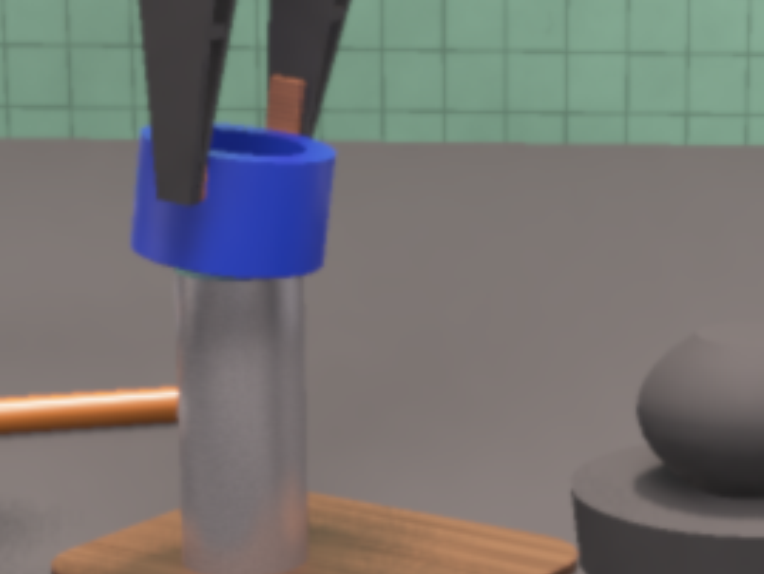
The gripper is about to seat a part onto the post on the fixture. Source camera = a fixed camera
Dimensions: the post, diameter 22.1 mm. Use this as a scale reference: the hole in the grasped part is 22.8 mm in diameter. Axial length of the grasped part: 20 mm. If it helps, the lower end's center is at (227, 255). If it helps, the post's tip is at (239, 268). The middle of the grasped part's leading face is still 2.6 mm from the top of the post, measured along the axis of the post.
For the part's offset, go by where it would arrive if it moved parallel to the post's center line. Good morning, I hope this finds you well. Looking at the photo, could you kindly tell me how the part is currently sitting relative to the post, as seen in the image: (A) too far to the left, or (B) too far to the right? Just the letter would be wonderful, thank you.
A

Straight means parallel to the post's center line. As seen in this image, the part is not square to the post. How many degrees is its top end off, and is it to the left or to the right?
7 degrees, to the right

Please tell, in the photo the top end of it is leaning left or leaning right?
right

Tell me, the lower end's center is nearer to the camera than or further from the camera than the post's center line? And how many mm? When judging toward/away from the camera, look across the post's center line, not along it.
Hard to tell from this view: probably between 10.0 mm nearer and 1.0 mm further. I'd look again from closer, or from another side.

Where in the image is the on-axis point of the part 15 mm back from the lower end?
(236, 170)

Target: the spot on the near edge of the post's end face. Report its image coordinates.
(239, 280)

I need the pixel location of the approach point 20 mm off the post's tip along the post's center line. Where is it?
(236, 154)

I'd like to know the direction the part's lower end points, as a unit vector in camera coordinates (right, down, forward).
[-0.15, 0.96, 0.24]

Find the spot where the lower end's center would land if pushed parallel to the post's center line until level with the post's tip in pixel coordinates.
(228, 270)

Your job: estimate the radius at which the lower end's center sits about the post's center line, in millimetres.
2.2 mm
